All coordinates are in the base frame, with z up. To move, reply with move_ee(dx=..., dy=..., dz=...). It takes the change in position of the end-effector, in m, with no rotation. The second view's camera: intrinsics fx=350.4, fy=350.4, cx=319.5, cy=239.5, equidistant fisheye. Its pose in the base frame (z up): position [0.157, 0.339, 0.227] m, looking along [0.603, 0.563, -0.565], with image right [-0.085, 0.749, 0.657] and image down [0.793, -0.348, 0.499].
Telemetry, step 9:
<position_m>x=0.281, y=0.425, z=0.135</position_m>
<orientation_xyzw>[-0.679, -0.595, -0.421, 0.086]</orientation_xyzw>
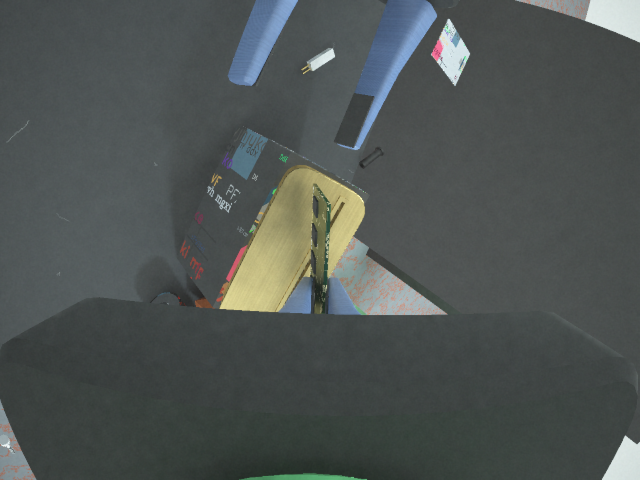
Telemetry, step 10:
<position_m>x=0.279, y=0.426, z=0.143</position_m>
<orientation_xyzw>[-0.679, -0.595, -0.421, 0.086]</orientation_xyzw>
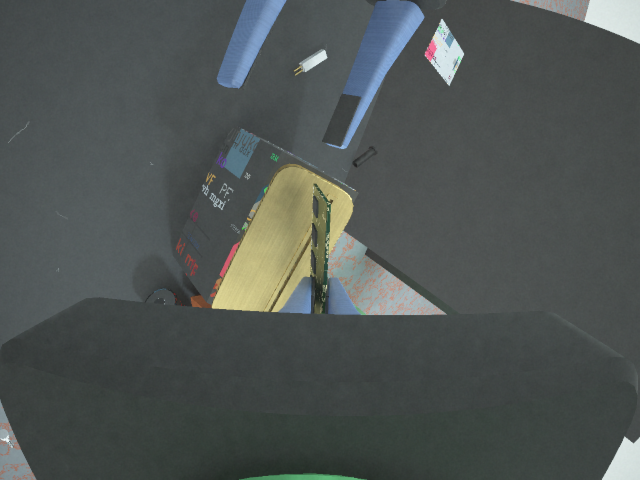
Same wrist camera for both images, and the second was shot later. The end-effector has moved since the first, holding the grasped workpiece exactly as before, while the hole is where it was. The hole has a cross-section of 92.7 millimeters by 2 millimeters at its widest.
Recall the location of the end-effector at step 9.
x=0.281, y=0.425, z=0.135
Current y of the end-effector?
0.426
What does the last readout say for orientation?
[-0.679, -0.595, -0.421, 0.086]
